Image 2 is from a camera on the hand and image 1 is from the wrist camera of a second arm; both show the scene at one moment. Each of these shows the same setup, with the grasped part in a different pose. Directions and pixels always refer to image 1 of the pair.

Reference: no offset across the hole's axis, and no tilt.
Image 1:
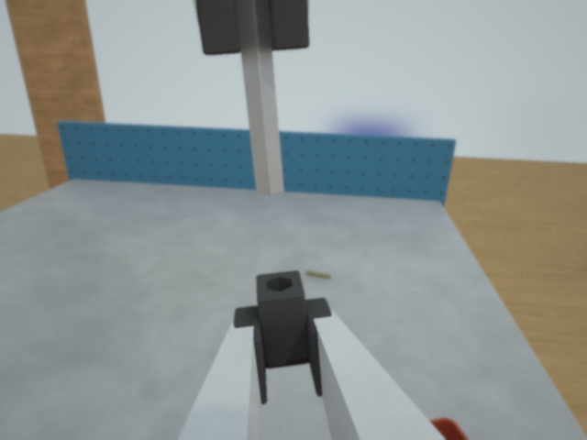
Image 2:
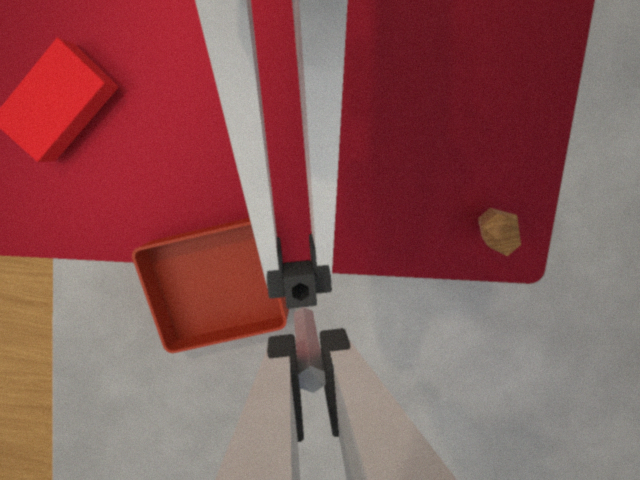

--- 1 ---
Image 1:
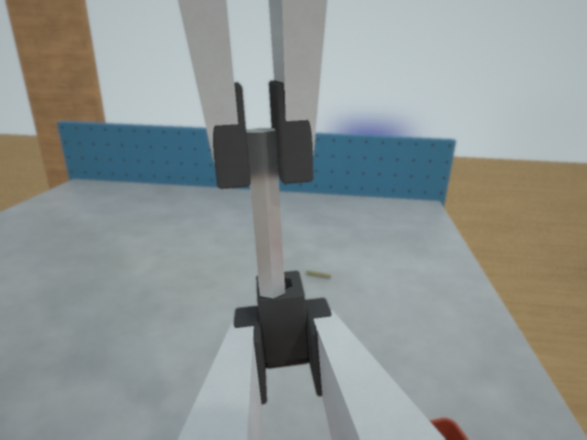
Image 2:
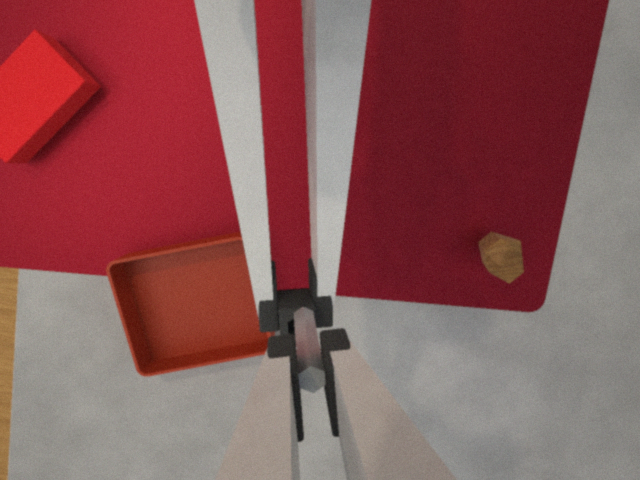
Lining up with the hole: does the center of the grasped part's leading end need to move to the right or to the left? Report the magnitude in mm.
2 mm right
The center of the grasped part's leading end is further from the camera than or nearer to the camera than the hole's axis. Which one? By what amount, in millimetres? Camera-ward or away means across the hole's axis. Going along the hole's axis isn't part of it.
4 mm nearer
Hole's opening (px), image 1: (279, 283)
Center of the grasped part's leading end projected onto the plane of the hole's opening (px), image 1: (272, 291)

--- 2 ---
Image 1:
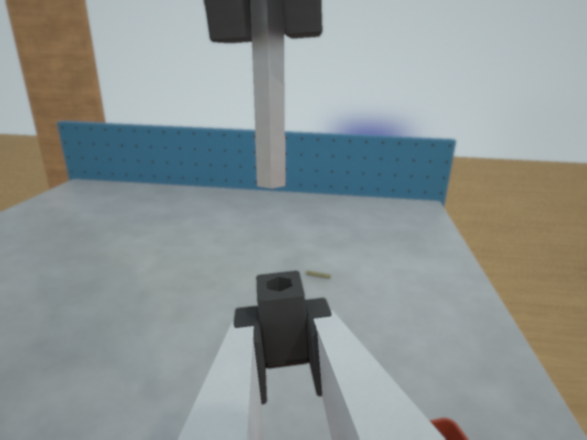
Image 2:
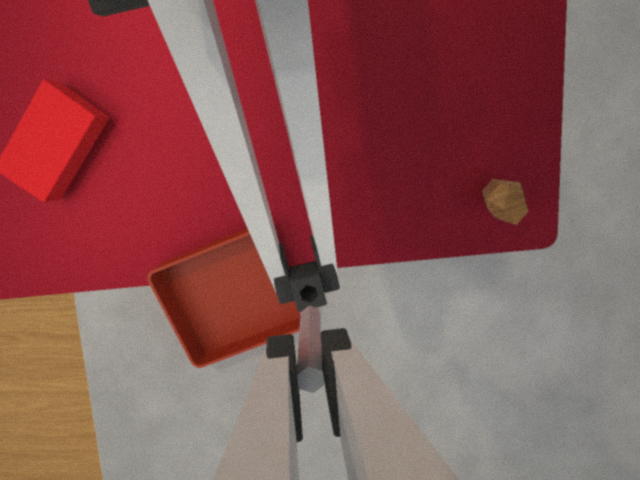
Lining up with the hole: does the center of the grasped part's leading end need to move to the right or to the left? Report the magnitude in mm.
0 mm
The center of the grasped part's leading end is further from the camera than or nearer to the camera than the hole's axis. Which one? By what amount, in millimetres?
2 mm nearer
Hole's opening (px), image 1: (279, 283)
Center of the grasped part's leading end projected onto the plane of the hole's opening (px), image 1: (281, 288)

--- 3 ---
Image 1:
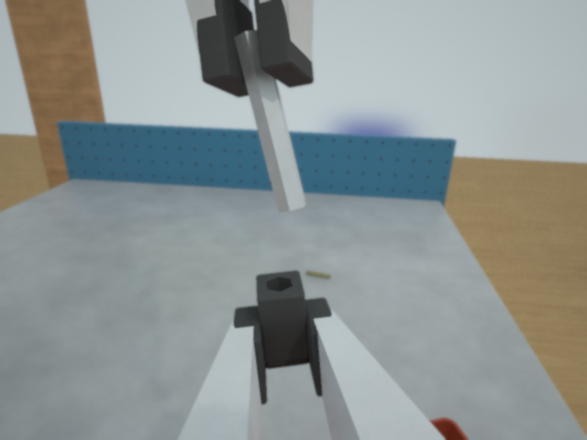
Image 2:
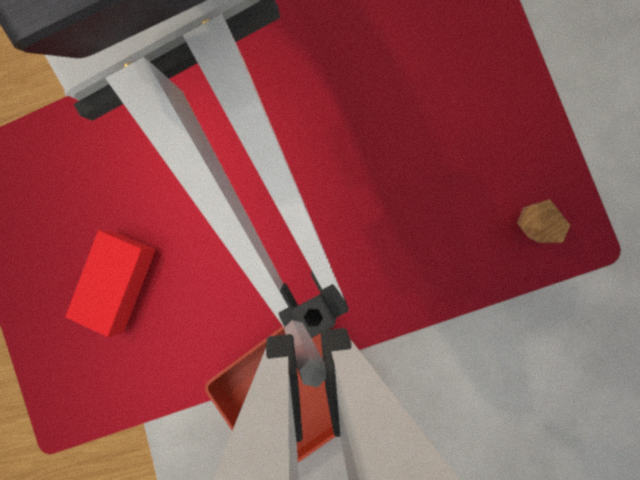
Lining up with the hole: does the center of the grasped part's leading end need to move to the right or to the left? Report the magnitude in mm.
5 mm left
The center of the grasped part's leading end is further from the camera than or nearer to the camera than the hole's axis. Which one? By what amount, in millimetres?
0 mm
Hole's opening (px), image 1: (279, 283)
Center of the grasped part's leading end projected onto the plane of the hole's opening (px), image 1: (298, 281)
